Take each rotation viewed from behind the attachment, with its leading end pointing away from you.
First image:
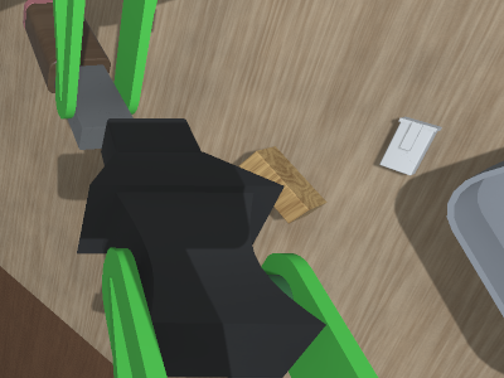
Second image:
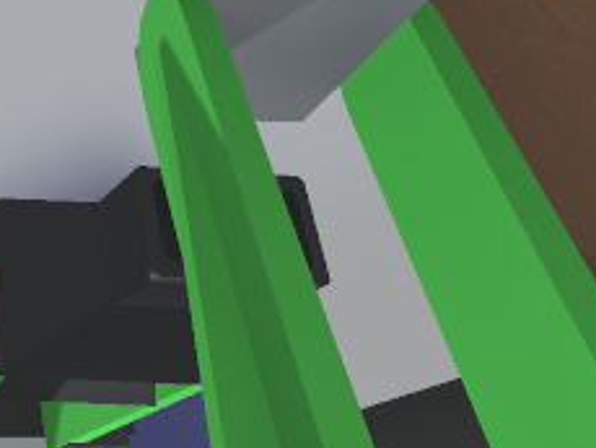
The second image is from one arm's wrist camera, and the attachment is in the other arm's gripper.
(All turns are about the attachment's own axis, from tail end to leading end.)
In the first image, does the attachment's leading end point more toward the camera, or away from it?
Away

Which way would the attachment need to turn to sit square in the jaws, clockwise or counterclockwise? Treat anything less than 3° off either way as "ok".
ok
